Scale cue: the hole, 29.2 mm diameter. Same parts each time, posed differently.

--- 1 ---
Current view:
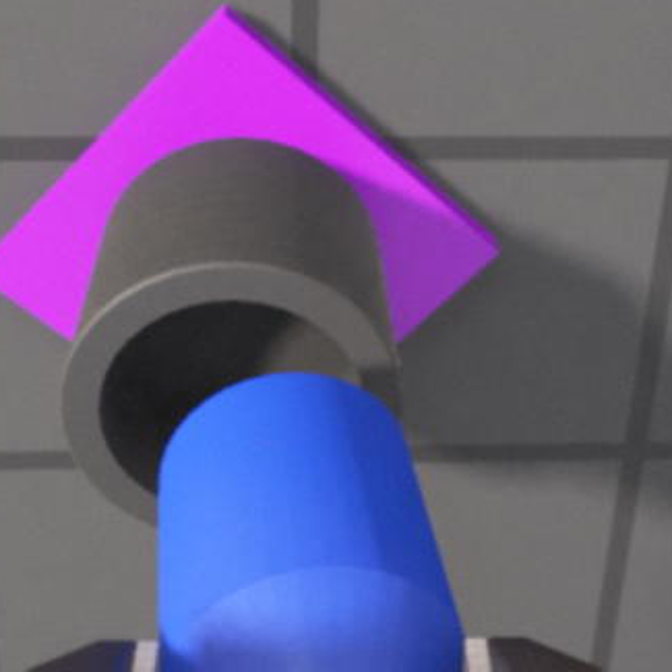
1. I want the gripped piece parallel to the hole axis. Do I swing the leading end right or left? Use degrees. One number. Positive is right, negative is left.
5.0
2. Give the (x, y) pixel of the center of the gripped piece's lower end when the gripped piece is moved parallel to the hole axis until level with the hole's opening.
(285, 429)

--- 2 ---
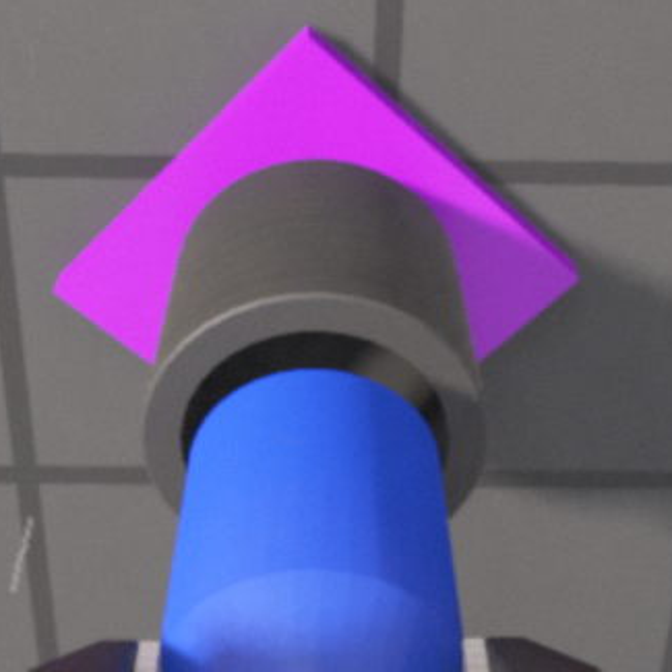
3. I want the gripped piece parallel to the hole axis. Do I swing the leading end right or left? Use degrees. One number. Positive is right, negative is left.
0.0
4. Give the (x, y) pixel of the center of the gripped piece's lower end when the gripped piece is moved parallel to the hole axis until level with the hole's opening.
(315, 443)

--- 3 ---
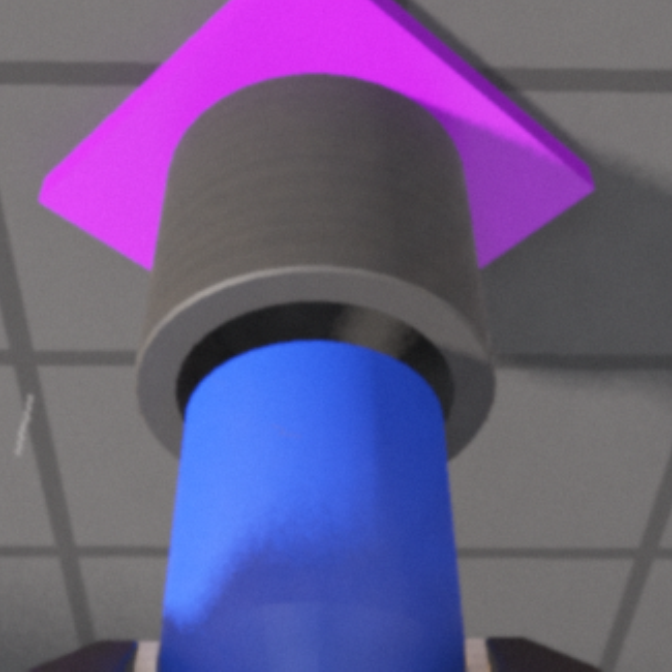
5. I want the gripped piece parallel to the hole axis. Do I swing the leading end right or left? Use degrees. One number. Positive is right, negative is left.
0.0
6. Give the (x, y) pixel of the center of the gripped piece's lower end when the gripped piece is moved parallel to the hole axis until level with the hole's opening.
(314, 398)

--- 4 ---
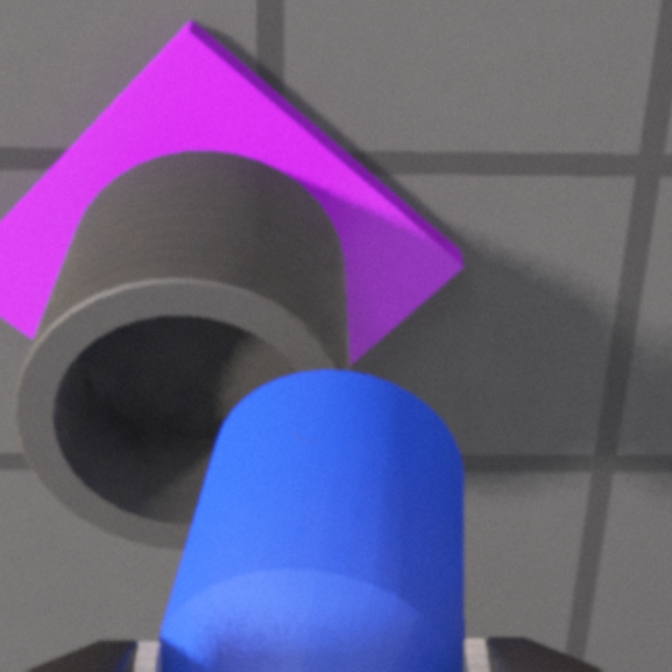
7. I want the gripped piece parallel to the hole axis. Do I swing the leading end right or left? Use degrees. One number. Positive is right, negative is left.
-6.6
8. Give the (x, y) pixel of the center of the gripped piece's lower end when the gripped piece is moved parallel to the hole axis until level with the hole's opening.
(337, 417)

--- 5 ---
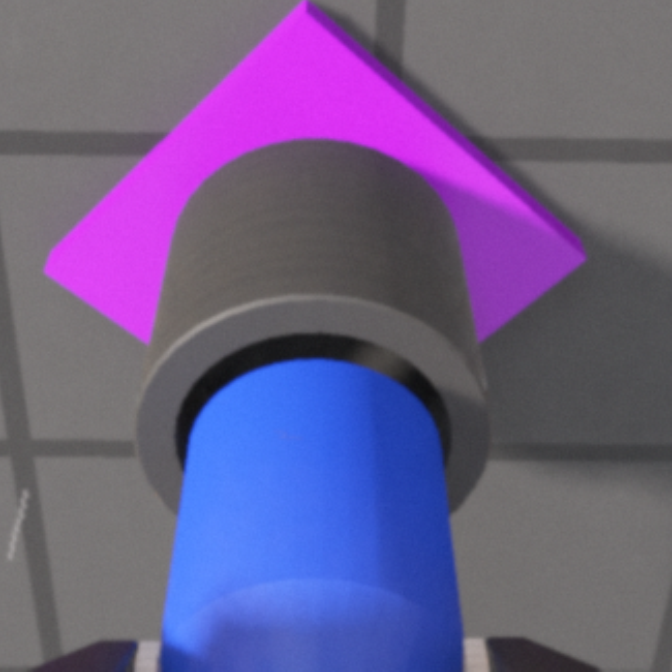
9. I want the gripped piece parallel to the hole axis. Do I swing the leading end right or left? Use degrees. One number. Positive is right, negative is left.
-0.1
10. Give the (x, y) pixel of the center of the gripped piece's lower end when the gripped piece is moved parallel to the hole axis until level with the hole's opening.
(315, 446)

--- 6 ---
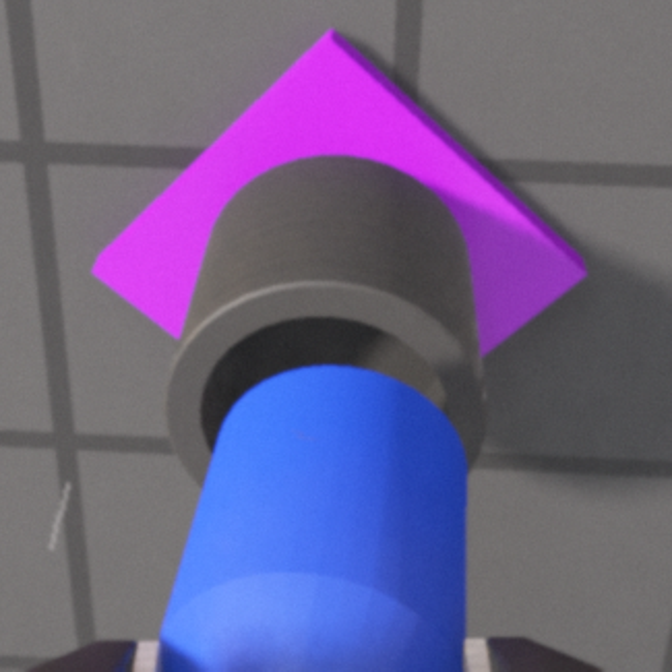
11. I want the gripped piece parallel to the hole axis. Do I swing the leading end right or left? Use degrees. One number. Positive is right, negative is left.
-3.5
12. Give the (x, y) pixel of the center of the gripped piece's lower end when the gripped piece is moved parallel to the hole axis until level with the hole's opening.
(346, 388)

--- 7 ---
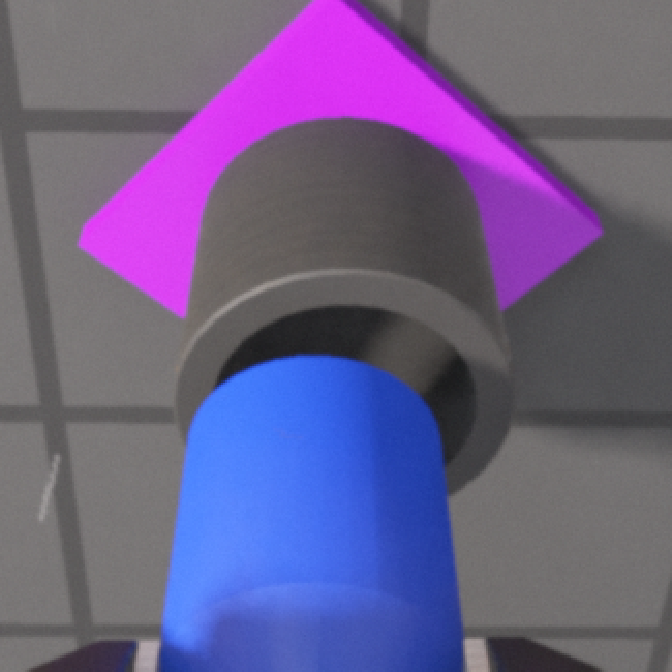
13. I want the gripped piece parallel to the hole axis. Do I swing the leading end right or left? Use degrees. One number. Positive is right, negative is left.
0.0
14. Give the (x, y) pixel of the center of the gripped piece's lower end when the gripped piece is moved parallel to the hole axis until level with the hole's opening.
(315, 401)

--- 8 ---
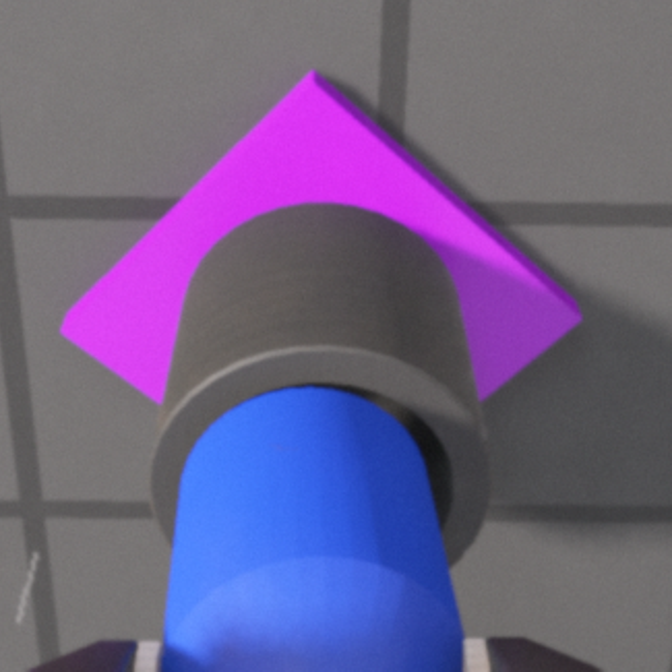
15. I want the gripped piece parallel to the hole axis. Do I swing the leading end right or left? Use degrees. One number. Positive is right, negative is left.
2.9
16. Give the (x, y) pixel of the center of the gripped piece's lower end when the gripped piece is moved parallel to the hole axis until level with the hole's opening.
(305, 475)
